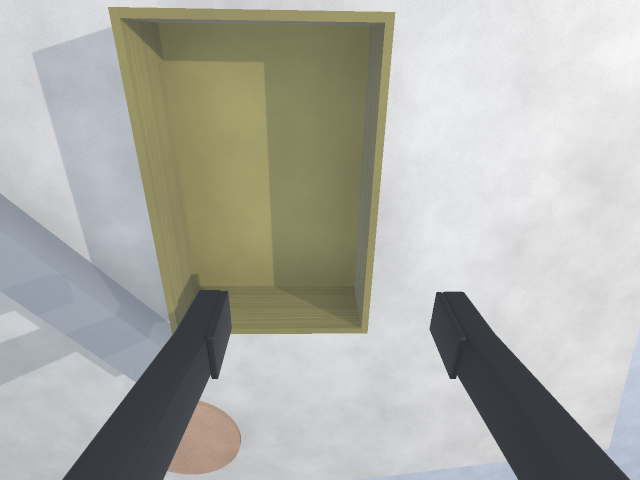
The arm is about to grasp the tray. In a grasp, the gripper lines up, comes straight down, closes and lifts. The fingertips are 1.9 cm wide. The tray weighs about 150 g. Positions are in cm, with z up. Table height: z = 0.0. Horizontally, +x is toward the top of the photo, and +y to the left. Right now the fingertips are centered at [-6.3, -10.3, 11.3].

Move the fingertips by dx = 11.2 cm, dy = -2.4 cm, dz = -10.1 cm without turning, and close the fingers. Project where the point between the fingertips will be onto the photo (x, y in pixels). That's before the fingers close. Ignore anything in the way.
[372, 8]

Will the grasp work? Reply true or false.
false
